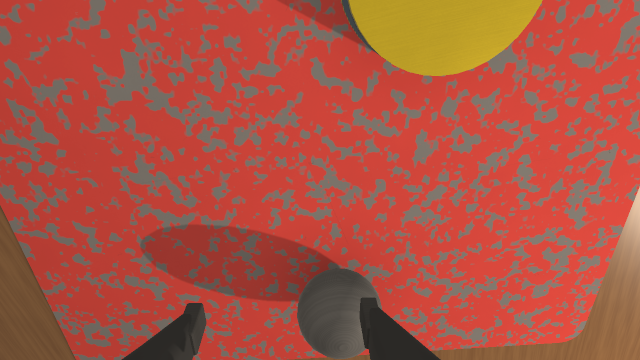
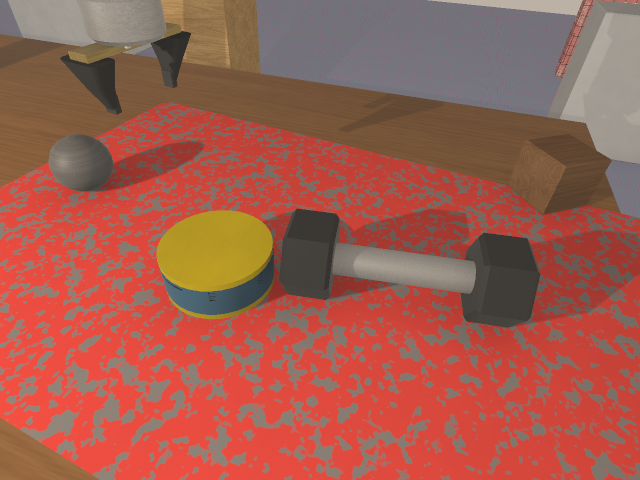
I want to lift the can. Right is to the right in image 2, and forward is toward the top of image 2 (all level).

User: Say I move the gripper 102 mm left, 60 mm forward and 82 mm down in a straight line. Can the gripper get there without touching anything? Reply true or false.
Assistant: false
